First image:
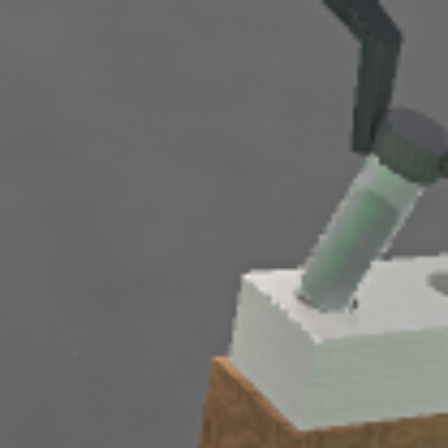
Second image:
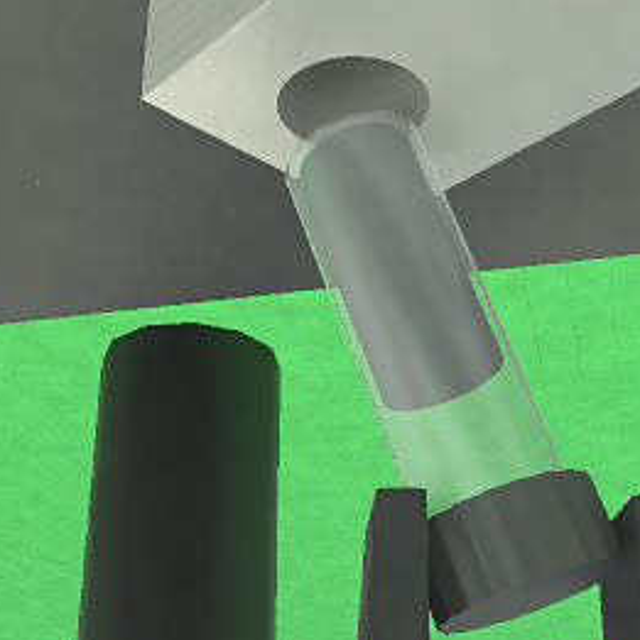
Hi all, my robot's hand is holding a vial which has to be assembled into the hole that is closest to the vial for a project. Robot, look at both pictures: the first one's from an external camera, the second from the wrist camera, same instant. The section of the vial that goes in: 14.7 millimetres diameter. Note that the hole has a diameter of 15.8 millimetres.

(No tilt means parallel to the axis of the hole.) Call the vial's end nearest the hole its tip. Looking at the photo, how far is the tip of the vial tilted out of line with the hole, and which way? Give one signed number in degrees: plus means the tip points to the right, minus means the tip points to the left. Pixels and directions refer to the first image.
-19°

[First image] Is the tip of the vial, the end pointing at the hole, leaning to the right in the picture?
No

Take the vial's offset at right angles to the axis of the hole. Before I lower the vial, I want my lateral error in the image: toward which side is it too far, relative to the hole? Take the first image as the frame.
The left.

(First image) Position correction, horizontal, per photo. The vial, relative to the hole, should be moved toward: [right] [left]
Right

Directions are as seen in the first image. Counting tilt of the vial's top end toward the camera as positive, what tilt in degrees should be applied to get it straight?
-6°

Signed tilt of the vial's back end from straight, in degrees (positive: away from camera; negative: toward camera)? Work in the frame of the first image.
-6°

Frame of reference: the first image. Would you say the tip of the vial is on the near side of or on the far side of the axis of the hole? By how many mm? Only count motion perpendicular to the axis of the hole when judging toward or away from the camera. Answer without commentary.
near side, 4 mm

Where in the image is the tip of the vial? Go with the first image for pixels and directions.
(321, 295)

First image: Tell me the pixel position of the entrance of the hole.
(326, 297)

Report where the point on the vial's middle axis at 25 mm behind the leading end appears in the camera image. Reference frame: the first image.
(370, 215)

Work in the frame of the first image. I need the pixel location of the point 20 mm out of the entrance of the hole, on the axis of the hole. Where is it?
(340, 222)

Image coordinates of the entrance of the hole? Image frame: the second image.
(353, 105)

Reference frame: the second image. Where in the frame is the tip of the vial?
(348, 150)

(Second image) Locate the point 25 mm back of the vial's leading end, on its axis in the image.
(432, 354)

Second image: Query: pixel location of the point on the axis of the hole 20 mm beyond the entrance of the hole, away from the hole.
(352, 275)

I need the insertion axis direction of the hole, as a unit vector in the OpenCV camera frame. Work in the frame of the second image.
[0.03, -0.92, 0.39]

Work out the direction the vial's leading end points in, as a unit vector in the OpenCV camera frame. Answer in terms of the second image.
[-0.31, -0.88, 0.36]

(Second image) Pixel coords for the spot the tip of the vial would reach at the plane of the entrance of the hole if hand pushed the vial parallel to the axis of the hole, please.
(348, 131)

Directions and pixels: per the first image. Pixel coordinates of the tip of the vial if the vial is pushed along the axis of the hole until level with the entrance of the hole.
(320, 304)
